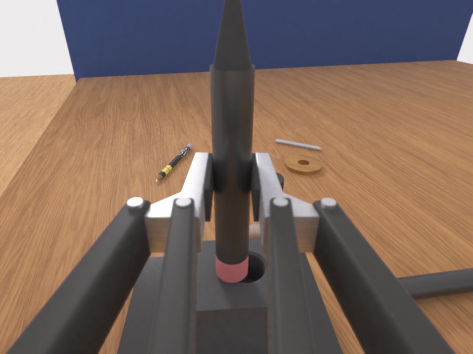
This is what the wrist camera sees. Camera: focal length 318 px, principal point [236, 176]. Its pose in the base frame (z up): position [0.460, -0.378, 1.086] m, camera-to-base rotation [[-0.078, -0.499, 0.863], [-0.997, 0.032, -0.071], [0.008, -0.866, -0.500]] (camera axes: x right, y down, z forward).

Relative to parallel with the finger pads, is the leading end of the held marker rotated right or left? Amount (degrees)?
0°
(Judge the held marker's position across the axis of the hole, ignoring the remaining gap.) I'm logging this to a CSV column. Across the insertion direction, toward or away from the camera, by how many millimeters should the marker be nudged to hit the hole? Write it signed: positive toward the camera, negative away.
-4.3
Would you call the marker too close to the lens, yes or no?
Yes
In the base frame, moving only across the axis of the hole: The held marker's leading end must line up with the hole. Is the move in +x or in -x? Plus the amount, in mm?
+x, 3.6 mm
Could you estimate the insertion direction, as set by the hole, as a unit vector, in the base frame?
[0.00, 0.00, -1.00]
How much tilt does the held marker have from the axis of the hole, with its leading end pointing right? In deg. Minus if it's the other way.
0
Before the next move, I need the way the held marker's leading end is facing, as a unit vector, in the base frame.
[0.00, 0.00, -1.00]
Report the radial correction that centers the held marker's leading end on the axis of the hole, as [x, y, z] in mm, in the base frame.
[3.6, -7.4, 0.0]
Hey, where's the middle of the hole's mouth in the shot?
[245, 265]
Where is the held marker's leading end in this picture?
[232, 271]
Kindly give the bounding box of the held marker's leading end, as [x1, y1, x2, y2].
[218, 261, 245, 282]
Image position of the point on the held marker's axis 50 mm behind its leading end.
[232, 189]
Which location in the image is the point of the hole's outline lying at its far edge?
[245, 252]
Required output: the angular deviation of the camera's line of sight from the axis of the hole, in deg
44°
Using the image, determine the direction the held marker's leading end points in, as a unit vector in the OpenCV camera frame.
[-0.01, 0.87, 0.50]
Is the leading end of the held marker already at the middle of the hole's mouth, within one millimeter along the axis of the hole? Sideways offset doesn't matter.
yes
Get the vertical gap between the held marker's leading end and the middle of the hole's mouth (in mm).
0.2 mm
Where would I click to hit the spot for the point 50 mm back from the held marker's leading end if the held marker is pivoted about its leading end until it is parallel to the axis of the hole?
[232, 189]
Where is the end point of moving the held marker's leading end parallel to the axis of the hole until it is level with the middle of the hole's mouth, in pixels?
[232, 271]
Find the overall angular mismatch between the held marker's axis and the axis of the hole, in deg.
0°
